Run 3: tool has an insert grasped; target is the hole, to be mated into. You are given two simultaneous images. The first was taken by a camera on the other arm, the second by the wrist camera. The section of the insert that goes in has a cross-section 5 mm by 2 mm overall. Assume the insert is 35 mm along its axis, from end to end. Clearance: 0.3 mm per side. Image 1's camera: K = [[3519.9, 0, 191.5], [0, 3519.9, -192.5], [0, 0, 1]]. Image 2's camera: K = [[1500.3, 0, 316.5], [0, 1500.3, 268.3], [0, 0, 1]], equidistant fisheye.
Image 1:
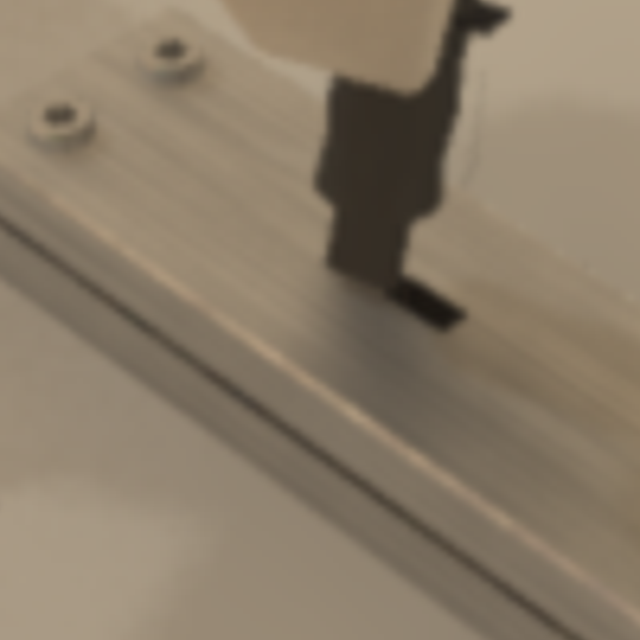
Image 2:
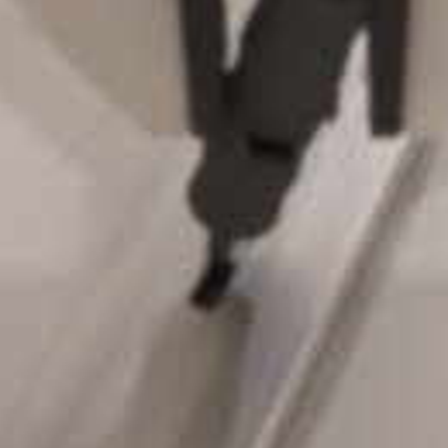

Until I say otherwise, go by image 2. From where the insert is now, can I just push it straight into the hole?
Not yet. Tilt the insert's upper end 14° left and 6° to the far side, pivoting on its tip. Twist it 19° clockwise, as seen from its upper end. Shift the insert 0.9 mm left and 4.4 mm to the near side. Then push it straight in.

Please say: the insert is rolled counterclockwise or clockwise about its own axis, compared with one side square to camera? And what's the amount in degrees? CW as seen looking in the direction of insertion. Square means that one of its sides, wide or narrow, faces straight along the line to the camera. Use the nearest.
counterclockwise, 13°

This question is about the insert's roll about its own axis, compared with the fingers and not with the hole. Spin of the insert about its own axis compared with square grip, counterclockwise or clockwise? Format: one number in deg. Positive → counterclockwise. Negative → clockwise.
-3
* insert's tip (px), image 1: (362, 274)
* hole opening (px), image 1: (425, 303)
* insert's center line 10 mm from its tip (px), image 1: (387, 134)
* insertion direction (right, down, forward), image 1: [0.04, 0.83, 0.56]
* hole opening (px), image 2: (212, 283)
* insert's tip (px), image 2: (219, 237)
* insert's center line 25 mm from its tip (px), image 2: (292, 54)
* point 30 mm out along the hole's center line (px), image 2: (190, 27)
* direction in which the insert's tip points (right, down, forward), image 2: [-0.26, 0.51, 0.82]
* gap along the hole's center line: 0.5 mm
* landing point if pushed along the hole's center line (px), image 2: (219, 240)
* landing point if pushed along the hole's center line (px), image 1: (362, 280)

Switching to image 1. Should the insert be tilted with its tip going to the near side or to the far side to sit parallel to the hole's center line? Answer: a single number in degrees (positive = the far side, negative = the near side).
12

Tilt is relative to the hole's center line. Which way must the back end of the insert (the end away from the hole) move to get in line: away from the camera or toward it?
Toward it
